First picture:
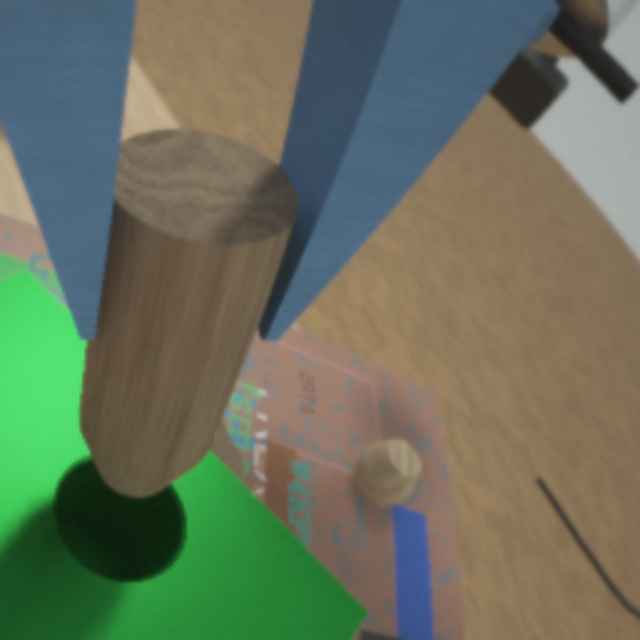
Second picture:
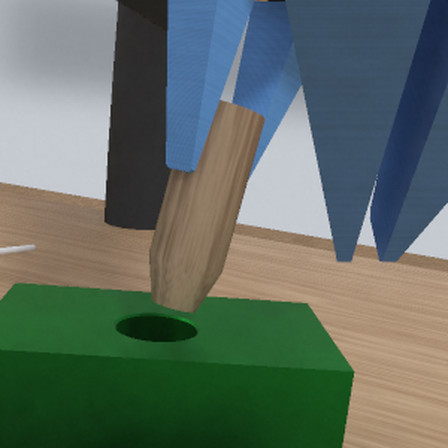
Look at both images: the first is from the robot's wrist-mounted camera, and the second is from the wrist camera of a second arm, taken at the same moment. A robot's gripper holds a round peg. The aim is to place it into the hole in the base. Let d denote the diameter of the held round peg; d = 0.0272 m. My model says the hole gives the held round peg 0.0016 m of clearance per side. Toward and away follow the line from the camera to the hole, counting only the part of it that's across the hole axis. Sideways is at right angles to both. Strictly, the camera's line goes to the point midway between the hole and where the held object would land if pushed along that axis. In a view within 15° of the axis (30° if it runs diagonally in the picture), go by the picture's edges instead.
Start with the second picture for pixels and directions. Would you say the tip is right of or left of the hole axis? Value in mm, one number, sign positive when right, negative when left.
5.6
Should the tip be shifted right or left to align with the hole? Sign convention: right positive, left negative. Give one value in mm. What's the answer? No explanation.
-5.6
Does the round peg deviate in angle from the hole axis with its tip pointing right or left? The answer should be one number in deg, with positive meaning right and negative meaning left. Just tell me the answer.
-11
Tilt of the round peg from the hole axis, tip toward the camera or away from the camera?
Toward
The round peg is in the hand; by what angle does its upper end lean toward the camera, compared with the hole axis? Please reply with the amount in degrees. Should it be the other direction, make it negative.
-9
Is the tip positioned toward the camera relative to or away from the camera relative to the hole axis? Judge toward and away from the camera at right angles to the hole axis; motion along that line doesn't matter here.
Toward
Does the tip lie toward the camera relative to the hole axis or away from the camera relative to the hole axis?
Toward
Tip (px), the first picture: (135, 463)
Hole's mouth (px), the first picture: (122, 514)
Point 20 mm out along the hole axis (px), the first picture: (158, 472)
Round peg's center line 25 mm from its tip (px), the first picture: (153, 392)
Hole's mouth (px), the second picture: (156, 326)
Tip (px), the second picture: (173, 305)
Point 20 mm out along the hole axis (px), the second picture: (160, 274)
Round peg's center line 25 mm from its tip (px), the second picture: (192, 238)
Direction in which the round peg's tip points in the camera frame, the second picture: [-0.27, 0.96, 0.09]
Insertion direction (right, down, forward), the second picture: [-0.09, 0.96, 0.26]
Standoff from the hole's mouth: 10.1 mm
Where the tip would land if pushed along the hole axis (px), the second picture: (171, 332)
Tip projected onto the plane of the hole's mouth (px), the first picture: (119, 484)
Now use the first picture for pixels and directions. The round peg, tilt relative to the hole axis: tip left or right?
Right
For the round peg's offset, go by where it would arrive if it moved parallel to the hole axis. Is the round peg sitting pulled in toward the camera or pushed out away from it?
Pushed out away from the camera, 5.6 mm.
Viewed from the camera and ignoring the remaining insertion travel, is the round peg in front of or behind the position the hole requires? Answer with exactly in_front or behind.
behind
